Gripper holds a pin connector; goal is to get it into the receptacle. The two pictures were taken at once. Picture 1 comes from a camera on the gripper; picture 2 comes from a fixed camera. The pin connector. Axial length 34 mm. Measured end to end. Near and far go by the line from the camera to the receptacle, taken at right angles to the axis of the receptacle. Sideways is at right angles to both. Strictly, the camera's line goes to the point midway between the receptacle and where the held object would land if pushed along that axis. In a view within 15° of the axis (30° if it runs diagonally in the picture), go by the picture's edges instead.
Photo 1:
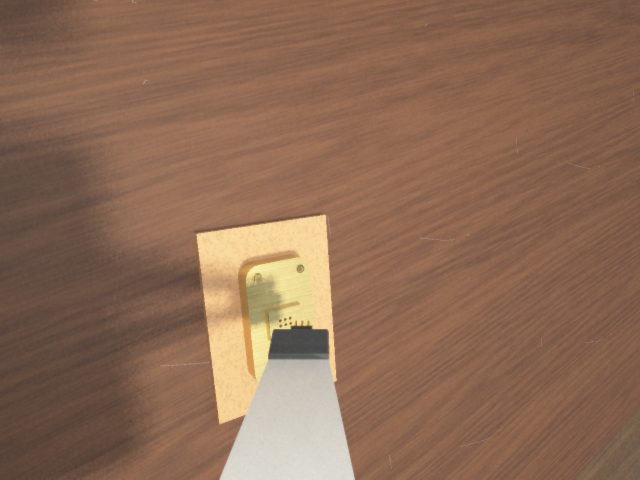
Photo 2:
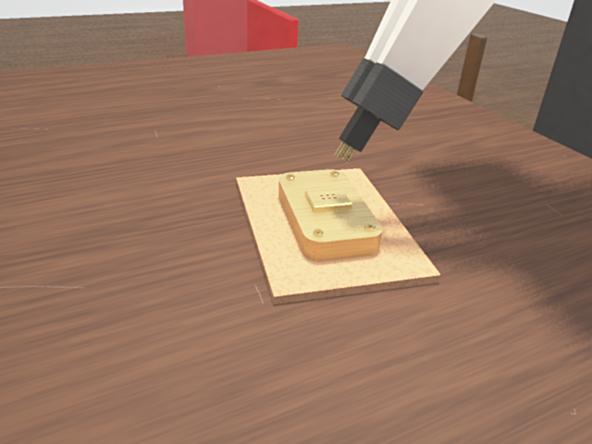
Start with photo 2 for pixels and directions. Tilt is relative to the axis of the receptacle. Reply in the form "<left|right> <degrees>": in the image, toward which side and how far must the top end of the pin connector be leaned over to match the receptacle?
left 26
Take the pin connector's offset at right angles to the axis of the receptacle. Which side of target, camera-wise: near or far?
Near.
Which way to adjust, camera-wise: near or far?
Far.
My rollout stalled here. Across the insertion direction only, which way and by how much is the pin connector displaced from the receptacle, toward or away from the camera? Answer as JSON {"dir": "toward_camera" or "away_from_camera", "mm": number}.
{"dir": "toward_camera", "mm": 5}
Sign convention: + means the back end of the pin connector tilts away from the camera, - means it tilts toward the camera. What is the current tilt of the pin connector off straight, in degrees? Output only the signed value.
+20
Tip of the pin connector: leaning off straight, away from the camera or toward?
Toward
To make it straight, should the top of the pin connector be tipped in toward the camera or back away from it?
It should be tipped 20 degrees in toward the camera.
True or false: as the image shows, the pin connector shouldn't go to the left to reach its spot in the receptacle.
False
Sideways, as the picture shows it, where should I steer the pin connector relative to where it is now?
Further left
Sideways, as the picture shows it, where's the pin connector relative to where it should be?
Too far right
